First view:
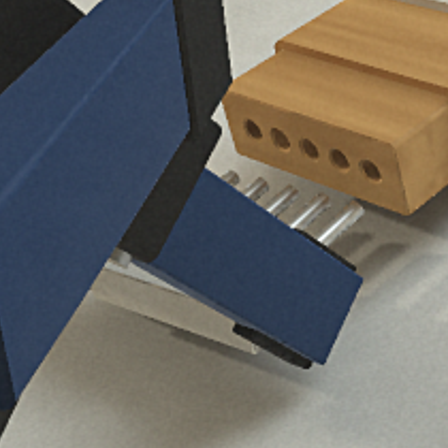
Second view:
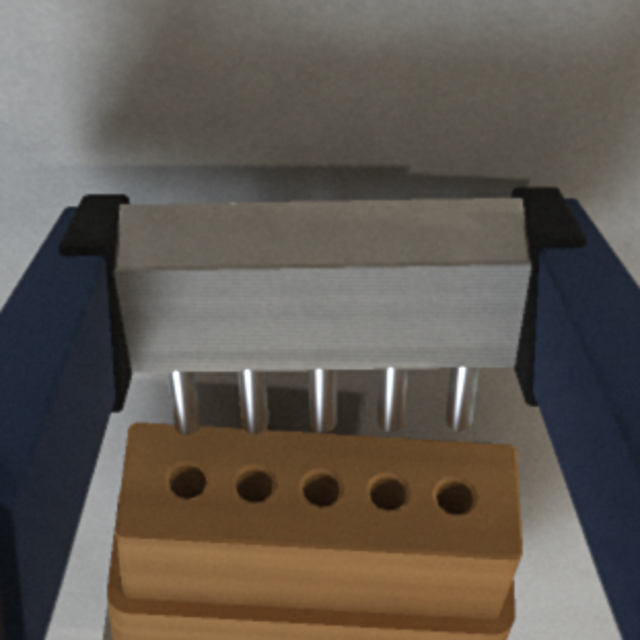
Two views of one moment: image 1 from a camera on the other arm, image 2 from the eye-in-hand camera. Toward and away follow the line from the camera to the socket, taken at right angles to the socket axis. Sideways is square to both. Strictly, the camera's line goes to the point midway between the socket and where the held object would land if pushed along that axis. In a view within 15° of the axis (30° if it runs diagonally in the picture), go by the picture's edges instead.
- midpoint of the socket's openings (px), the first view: [309, 150]
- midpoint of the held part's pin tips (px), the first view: [293, 191]
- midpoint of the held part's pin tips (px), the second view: [323, 421]
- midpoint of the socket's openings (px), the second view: [321, 487]
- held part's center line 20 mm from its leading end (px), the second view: [322, 315]
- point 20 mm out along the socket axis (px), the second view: [333, 396]
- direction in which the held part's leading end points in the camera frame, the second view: [0.02, 0.63, 0.78]
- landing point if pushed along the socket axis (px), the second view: [319, 448]
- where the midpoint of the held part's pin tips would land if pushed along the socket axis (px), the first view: [316, 174]
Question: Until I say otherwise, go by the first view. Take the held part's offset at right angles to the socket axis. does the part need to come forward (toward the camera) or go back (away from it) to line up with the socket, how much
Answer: forward, 3 mm
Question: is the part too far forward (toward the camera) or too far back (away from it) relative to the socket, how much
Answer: too far back, 3 mm
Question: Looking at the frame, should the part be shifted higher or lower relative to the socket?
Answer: Higher
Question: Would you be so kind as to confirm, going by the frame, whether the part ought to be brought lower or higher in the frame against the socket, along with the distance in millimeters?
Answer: Higher, 5 mm
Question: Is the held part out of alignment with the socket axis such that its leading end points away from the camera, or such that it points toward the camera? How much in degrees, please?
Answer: 2° away
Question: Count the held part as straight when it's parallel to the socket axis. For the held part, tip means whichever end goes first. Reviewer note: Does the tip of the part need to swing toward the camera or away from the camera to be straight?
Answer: The tip needs to swing 2° toward the camera.
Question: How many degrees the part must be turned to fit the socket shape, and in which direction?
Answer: 3° clockwise
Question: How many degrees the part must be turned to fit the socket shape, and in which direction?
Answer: 3° clockwise
